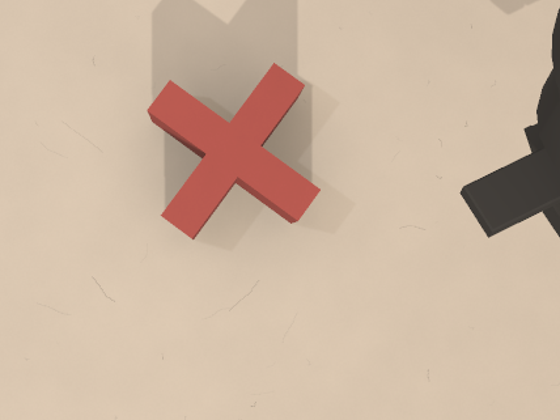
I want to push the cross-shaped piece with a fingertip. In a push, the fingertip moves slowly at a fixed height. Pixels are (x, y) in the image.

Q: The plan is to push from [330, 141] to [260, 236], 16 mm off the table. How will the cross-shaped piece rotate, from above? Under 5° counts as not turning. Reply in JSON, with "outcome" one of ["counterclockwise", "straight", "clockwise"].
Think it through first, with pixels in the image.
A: In the image, it goes mostly down.
The center of mass is at [232, 154].
The push's line passes right of the center of mass.
Pushing down, right of the center of mass, turns it clockwise.
Answer: {"outcome": "clockwise"}
